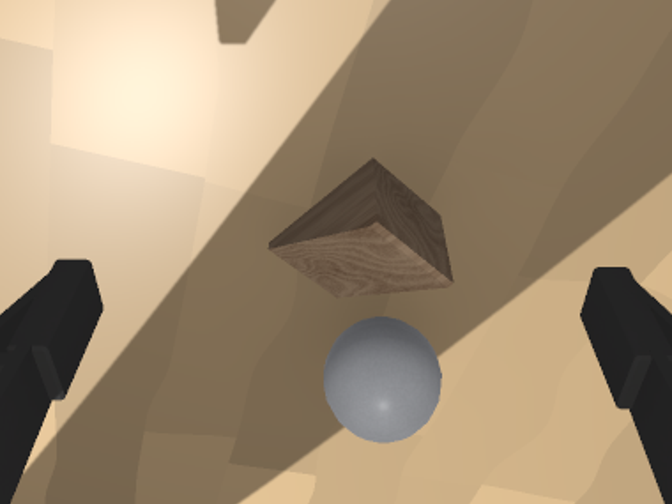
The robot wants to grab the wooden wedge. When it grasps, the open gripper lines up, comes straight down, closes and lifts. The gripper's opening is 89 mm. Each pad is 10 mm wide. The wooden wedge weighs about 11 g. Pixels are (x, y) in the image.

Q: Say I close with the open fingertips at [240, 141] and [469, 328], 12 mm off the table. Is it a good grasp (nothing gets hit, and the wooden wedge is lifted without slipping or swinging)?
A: Yes.
